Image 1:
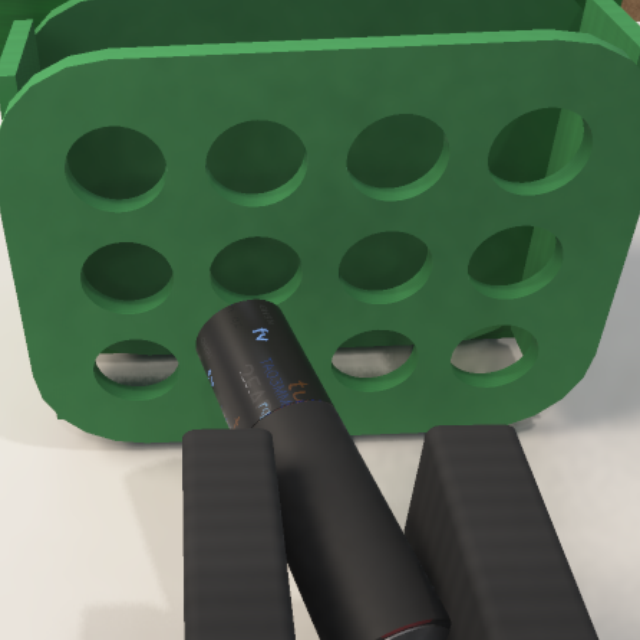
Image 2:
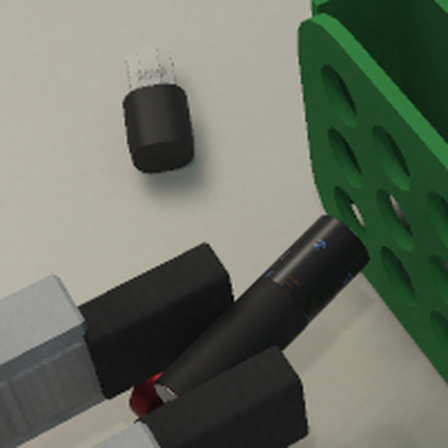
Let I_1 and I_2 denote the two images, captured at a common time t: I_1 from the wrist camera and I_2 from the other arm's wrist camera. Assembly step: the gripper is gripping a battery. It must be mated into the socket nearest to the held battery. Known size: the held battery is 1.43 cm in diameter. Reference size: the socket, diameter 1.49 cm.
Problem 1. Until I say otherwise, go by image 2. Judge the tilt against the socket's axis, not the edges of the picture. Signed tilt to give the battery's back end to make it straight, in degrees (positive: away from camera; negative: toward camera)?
+5°
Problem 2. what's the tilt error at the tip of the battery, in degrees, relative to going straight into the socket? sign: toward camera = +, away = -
-5°
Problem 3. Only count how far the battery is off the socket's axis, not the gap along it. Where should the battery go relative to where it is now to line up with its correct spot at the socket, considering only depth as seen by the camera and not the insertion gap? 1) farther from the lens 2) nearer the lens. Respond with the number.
2
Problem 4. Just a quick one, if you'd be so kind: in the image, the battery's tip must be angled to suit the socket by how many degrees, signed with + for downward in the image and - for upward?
+17°
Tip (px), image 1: (239, 332)
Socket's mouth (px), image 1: (256, 274)
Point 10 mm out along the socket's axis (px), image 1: (261, 316)
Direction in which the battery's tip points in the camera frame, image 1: [-0.31, -0.61, 0.73]
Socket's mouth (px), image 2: (394, 219)
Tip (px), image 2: (345, 238)
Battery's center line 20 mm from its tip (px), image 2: (281, 303)
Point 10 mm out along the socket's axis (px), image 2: (354, 240)
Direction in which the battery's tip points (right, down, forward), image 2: [0.64, -0.63, 0.44]
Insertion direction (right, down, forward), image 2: [0.84, -0.41, 0.35]
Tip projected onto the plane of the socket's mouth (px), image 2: (387, 217)
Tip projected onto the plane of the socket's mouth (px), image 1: (235, 287)
